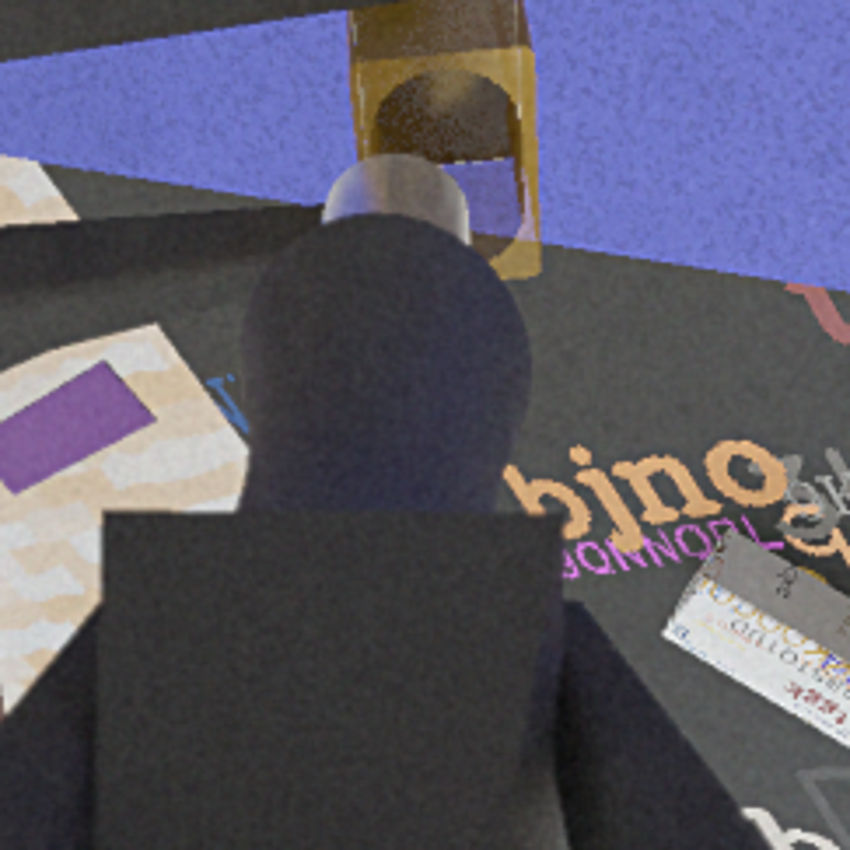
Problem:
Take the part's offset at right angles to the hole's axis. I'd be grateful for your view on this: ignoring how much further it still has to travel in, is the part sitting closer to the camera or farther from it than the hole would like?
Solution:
farther

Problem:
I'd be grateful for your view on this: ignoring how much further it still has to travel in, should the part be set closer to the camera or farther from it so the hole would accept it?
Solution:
closer

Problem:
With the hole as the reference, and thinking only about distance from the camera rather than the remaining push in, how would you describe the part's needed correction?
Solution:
Closer to the camera

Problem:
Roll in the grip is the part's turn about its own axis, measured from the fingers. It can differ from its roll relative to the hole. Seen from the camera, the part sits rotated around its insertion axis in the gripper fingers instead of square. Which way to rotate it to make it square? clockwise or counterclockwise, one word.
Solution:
clockwise

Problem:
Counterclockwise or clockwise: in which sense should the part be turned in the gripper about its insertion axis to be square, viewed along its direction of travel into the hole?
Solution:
Clockwise

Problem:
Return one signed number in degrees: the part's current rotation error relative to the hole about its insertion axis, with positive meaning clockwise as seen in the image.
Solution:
2

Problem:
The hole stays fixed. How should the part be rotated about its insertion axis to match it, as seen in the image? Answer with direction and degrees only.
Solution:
counterclockwise 2 degrees

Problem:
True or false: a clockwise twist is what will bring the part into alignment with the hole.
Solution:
False

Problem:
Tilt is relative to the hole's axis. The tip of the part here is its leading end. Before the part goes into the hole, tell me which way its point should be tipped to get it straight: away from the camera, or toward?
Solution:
Toward

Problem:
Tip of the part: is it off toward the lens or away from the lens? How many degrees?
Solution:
Away from the lens, 3°

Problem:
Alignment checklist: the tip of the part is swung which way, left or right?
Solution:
right

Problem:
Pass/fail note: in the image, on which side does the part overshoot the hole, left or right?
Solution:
Left
